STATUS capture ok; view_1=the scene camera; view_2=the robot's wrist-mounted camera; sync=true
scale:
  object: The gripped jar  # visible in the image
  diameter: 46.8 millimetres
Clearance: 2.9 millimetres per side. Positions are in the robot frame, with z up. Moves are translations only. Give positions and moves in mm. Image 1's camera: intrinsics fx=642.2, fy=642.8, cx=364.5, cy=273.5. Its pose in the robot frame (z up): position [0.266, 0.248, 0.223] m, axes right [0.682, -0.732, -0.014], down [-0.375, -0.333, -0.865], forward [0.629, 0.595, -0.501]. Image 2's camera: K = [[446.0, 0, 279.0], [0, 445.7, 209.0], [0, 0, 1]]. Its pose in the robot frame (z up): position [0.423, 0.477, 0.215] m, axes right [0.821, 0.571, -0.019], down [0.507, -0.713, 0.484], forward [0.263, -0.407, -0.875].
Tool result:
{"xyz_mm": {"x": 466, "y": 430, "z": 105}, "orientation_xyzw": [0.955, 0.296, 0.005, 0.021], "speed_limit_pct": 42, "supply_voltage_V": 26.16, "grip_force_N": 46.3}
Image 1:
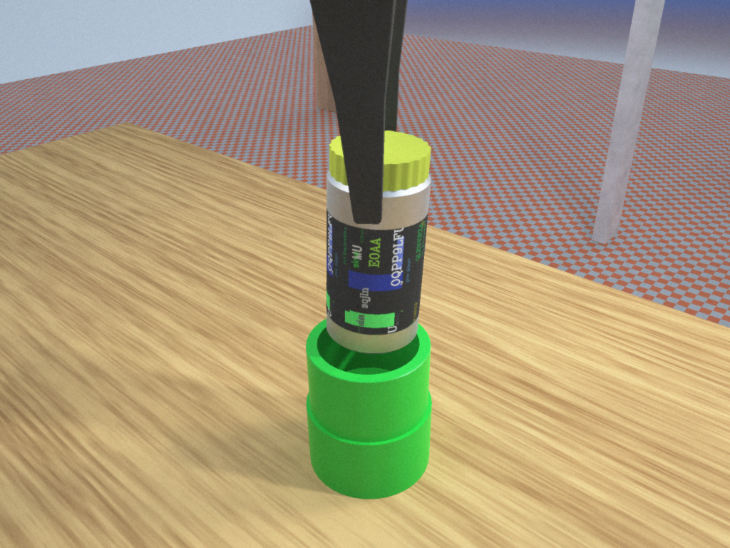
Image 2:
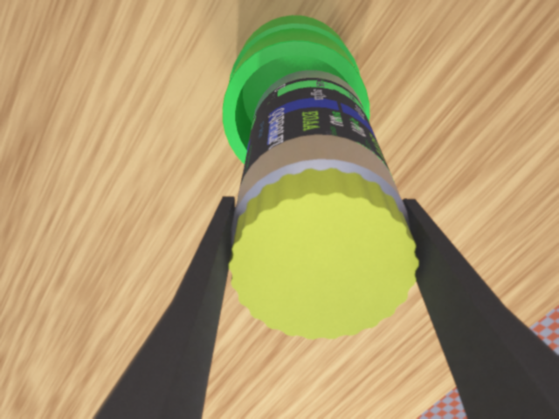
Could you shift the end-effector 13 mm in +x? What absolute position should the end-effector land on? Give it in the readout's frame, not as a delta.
{"x": 479, "y": 430, "z": 105}
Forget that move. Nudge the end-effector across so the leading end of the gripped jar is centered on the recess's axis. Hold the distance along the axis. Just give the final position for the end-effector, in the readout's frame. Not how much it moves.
{"x": 461, "y": 428, "z": 105}
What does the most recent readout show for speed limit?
42%
